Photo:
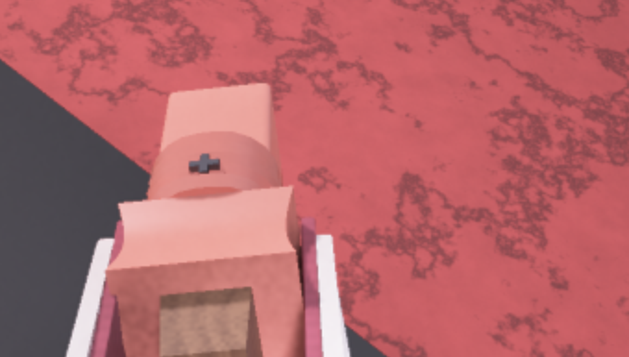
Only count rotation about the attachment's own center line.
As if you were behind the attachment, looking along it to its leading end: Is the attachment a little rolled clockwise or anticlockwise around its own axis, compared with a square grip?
Anticlockwise
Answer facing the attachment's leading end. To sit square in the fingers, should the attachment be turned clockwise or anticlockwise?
Anticlockwise
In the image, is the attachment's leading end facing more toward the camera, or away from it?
Away
